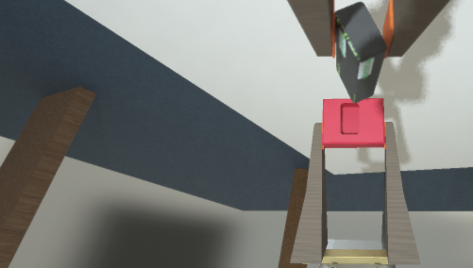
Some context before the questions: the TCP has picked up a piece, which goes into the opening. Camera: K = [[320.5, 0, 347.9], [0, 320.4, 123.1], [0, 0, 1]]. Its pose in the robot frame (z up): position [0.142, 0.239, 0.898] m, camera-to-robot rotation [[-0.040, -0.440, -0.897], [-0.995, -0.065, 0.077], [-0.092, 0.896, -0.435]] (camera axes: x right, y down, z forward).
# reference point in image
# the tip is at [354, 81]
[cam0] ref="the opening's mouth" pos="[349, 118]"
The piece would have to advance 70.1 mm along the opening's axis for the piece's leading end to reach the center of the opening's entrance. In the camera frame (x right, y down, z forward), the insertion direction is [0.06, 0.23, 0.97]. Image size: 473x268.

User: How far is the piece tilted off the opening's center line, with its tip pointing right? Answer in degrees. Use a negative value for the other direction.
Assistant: -5
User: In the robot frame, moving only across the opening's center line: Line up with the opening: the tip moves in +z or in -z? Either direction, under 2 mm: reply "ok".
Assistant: +z
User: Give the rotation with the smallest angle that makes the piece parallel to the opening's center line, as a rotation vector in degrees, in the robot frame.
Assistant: [-1, -1, 4]
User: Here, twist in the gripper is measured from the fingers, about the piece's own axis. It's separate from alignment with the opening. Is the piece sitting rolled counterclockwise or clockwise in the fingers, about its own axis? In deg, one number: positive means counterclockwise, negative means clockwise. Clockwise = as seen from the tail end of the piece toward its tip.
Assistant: 25
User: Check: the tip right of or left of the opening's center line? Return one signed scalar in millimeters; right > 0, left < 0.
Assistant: 7.4
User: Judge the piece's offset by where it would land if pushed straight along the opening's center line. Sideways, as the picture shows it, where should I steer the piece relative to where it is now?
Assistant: Further left
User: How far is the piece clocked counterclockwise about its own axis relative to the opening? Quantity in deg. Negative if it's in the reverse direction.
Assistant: 25
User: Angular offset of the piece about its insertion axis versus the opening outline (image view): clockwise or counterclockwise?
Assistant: counterclockwise
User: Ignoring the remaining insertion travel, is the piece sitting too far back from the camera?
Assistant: Yes.
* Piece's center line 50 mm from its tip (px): [359, 38]
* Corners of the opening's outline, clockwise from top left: [340, 103], [359, 102], [359, 134], [340, 134]
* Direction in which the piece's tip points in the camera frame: [-0.02, 0.24, 0.97]
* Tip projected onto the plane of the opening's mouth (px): [358, 113]
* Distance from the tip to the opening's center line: 8.0 mm
